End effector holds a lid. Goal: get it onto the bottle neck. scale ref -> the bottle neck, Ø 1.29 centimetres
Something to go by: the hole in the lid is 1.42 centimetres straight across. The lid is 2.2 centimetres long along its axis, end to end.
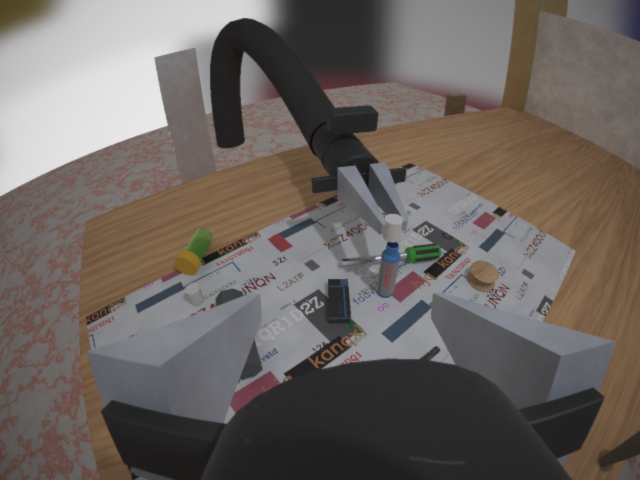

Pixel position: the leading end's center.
(391, 236)
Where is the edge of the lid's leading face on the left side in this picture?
(382, 235)
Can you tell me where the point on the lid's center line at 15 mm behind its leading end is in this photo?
(393, 224)
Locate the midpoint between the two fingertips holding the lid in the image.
(394, 227)
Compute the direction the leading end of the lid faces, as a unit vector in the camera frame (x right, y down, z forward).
[0.02, 0.78, 0.62]
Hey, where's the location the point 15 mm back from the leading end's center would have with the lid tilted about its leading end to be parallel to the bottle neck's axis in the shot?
(393, 224)
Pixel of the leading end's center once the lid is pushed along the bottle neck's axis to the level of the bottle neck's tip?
(390, 243)
